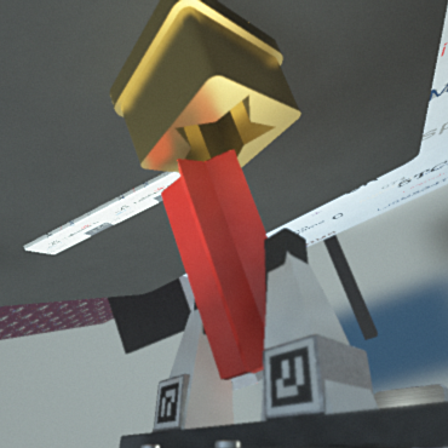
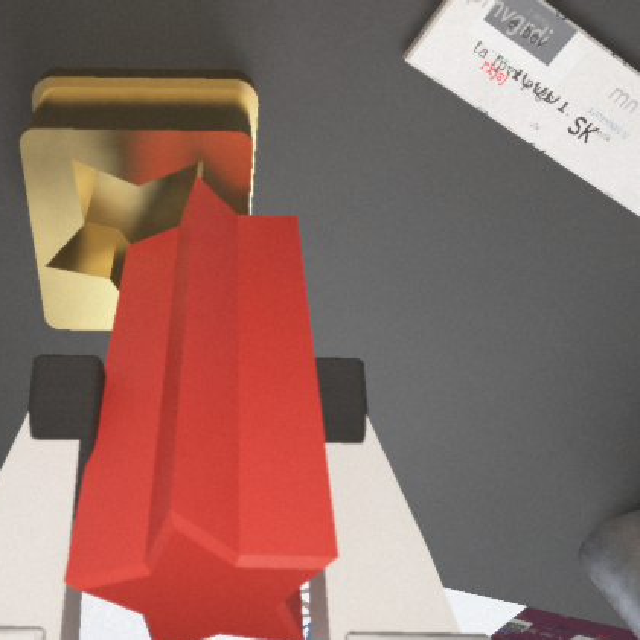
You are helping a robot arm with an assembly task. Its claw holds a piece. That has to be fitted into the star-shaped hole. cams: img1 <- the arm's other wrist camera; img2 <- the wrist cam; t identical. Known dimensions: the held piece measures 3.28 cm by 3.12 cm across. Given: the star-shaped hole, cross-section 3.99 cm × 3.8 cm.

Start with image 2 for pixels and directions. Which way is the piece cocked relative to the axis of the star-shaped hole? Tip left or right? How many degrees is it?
1° right
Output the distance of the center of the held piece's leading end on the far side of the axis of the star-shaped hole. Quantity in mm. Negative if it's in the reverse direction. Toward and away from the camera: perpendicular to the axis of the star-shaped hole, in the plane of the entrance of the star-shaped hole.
-1.1
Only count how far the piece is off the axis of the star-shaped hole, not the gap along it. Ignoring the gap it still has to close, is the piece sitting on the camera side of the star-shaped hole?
Yes
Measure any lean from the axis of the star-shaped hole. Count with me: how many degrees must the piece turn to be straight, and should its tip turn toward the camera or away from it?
4 degrees, away from the camera.
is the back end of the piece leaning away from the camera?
yes
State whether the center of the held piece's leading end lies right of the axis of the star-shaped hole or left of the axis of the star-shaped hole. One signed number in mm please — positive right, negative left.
15.2
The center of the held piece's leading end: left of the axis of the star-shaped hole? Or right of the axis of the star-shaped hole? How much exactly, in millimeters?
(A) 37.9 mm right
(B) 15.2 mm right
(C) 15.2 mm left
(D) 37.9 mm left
B
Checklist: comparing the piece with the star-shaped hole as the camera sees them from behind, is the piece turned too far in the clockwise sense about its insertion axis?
Yes
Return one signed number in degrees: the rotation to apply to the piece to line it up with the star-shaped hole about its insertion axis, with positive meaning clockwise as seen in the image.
-22
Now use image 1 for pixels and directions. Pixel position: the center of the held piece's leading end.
(202, 174)
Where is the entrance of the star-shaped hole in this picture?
(222, 140)
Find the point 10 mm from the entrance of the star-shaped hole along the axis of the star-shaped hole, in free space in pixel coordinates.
(232, 165)
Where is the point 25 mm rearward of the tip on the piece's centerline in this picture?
(222, 233)
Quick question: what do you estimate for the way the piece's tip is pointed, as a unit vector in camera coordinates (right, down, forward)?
[-0.33, -0.92, 0.19]
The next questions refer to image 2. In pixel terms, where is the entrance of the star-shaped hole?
(140, 240)
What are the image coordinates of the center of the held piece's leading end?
(216, 251)
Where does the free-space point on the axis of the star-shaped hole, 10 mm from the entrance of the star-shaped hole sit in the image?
(136, 266)
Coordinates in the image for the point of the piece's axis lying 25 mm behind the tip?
(214, 333)
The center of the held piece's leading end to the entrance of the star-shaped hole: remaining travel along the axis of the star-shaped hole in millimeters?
4.3 mm
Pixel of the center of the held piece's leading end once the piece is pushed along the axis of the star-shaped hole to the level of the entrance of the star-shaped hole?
(216, 240)
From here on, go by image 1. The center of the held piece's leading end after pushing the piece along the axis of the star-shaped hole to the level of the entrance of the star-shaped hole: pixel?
(198, 165)
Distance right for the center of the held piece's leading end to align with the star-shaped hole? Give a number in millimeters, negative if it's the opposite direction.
11.7
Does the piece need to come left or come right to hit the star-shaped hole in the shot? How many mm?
Right, 11.7 mm
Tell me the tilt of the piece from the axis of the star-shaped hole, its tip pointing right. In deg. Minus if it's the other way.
1
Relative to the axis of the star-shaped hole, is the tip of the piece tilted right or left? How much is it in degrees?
1° right
